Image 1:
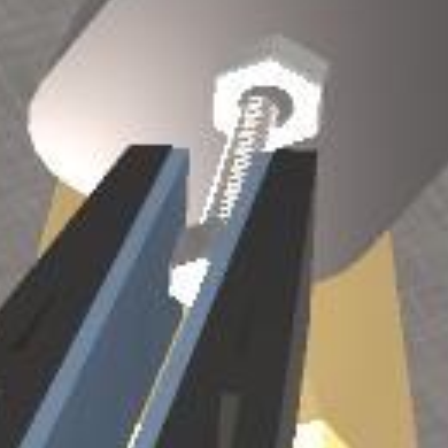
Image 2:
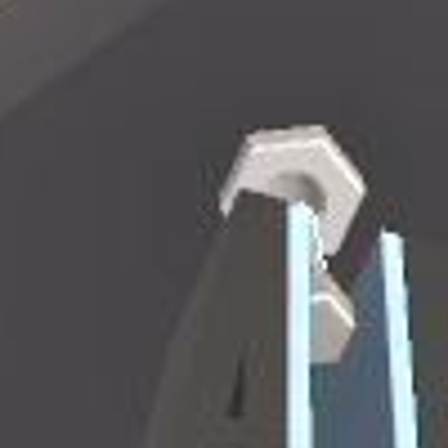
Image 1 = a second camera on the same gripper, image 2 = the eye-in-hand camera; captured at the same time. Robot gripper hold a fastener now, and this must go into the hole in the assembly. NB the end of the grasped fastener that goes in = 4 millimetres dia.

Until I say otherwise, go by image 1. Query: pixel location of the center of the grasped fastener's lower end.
(259, 108)
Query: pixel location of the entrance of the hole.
(266, 107)
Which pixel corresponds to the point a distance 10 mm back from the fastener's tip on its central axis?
(230, 197)
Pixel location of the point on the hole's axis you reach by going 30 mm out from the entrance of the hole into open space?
(168, 415)
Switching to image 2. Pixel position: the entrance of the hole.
(293, 203)
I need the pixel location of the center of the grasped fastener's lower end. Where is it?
(294, 221)
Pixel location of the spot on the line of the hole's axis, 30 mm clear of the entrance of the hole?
(322, 394)
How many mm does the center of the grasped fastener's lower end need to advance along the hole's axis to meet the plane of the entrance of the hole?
1.1 mm
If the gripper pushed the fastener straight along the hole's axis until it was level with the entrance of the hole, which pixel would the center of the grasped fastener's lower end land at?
(293, 214)
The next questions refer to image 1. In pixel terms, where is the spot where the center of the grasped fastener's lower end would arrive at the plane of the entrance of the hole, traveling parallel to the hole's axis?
(262, 99)
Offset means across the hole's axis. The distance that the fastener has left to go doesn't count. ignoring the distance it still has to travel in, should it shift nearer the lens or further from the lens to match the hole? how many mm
further from the lens, 0.9 mm
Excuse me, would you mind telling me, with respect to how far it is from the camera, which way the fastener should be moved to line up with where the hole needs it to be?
Farther from the camera
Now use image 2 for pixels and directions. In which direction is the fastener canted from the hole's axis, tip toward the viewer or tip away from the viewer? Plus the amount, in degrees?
0 degrees
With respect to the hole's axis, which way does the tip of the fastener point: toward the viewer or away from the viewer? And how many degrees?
0 degrees
